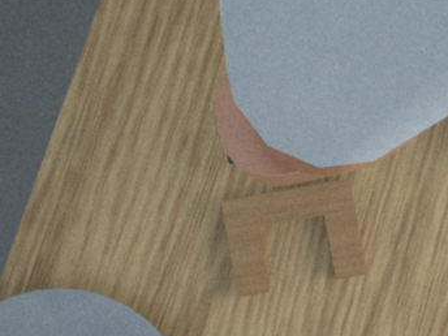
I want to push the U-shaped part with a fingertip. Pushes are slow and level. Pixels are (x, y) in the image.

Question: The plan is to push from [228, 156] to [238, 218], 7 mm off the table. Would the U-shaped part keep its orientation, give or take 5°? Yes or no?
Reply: No
